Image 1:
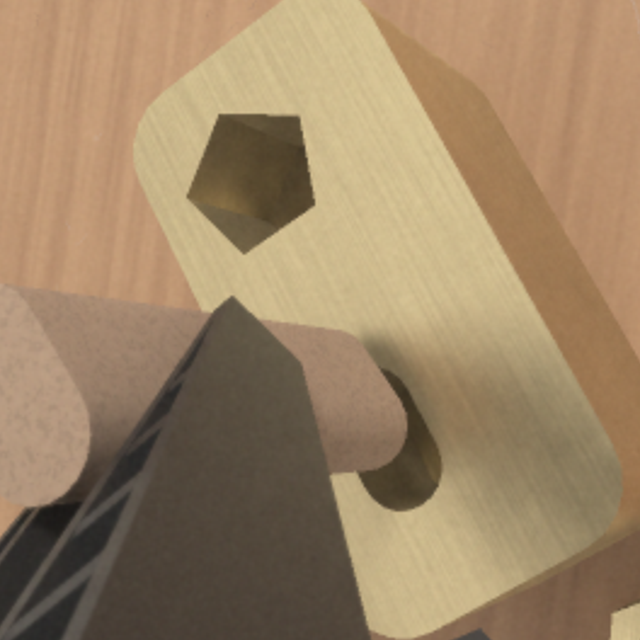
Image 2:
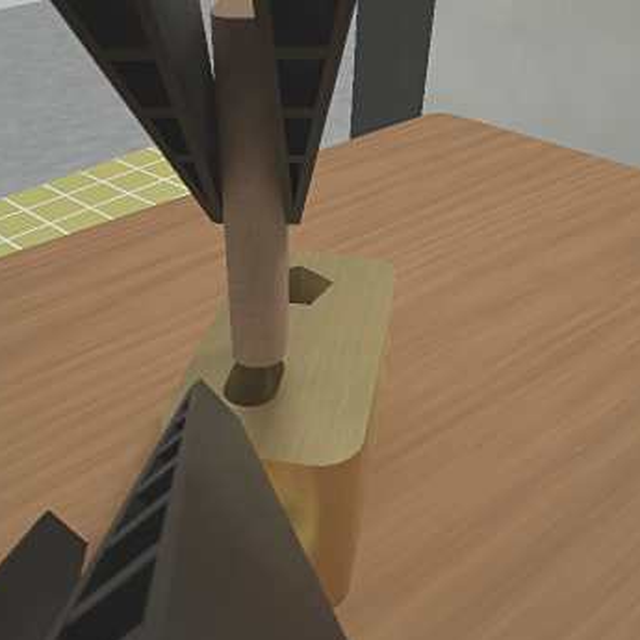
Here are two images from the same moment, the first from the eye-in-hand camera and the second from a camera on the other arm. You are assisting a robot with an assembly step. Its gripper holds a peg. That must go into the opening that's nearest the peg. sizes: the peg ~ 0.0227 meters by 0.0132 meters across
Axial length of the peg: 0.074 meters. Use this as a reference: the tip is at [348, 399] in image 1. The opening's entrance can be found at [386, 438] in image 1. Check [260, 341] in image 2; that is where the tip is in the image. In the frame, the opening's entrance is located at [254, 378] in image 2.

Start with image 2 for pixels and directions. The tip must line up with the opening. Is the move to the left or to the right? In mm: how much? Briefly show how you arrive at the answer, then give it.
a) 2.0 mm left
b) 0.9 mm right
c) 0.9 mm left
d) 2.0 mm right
Tip at [260, 341], opening at [254, 378]
Gap along the axis ≈ 7.0 mm
Pushed straight in, it lands at [261, 363]
Its miss has a component of 7.6 px to the right
Scale that way ≈ 3.88 px/mm
Offset = 7.6 / 3.88 = 2.0 mm
=> a

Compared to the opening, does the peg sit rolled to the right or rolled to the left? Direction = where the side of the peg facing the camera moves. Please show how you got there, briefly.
Across its tip, its midline runs from [235, 340] to [286, 342]
Matched to the opening, that would run from [235, 338] to [286, 344]
So it's rolled about 7° to the right
=> Right

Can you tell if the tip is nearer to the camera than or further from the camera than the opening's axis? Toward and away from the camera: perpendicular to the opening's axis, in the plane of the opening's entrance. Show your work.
Image 2: tip at [260, 341], opening at [254, 378]
Image 1: tip at [348, 399], opening at [386, 438]
Let g be the gap along the axis, d the offset away from image 2's camera, and s the offset to the right in image 2
s ≈ 2.0 mm
In image 2 it looks 9.4 mm out along the axis: 0.8 g + 0.6 d = 9.4
In image 1 it looks -6.1 mm across the axis (down is positive): -0.75 d - 0.66 s = -6.1
Solving: g = 7.0 mm, d = 6.4 mm
=> Further

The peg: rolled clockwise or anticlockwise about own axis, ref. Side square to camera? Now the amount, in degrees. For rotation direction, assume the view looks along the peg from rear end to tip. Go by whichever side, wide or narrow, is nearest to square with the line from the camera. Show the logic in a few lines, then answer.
Across its tip, its midline runs from [235, 340] to [286, 342]
Square to the camera, that would run from [234, 342] to [286, 340]
So it's rolled about 8° clockwise
=> 8° clockwise
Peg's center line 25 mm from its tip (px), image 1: [265, 397]
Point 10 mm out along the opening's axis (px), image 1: [358, 440]
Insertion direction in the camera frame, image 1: [0.39, 0.06, 0.92]
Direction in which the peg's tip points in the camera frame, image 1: [0.39, 0.06, 0.92]
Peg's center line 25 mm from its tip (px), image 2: [257, 250]
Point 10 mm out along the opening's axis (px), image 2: [253, 346]
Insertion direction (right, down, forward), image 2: [0.04, 0.74, 0.67]
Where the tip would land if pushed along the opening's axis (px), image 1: [367, 399]

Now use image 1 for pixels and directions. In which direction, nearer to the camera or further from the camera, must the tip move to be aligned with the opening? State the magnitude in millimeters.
2.9 mm nearer

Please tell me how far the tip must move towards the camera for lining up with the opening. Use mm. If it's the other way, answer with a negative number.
2.9
